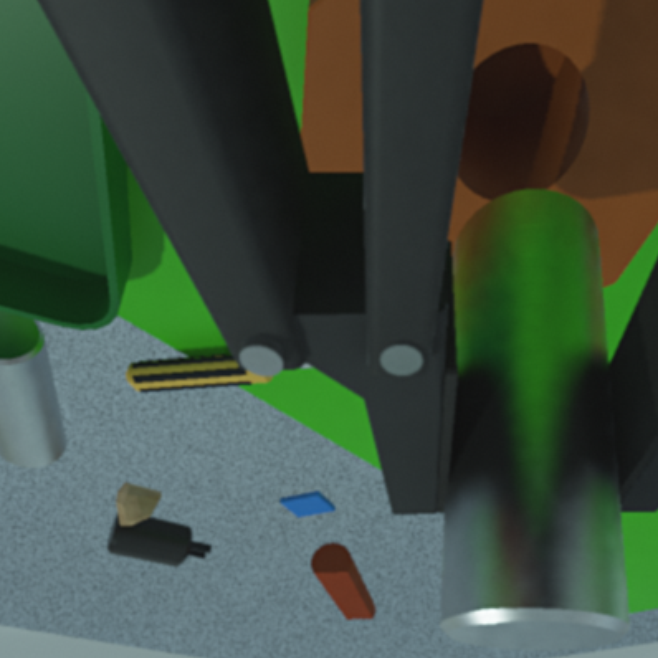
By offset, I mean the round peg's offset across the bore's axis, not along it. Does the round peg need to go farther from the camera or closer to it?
Closer to the camera, by 5.0 mm.
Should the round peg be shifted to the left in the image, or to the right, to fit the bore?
It should be shifted to the right.
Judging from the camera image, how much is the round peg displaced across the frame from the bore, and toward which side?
1.5 mm toward the left
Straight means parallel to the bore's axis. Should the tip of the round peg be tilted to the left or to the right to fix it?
The tip should be tilted to the left.
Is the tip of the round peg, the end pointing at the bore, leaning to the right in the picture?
Yes
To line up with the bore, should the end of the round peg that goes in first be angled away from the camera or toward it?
away
